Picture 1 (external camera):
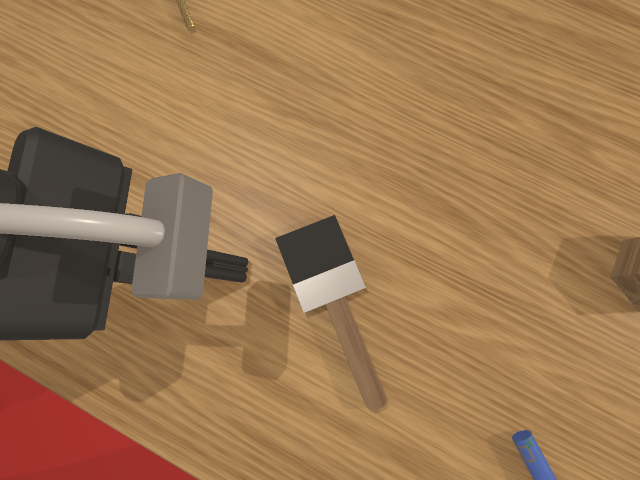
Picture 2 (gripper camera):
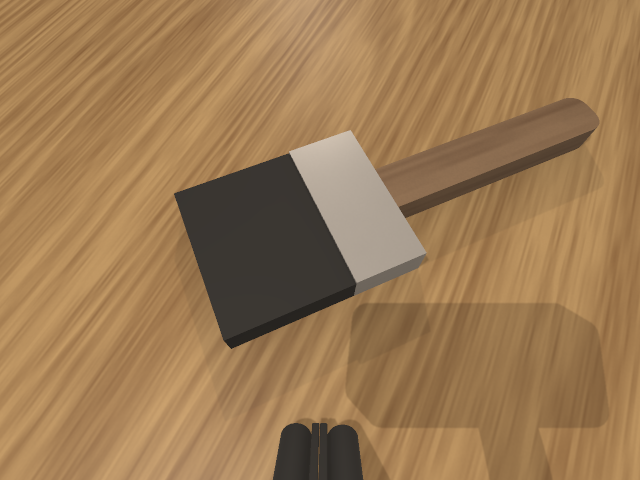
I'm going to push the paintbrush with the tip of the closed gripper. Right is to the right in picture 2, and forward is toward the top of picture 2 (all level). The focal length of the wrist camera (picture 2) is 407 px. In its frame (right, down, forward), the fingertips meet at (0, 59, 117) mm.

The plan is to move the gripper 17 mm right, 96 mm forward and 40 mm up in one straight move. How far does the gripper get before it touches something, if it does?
All the way
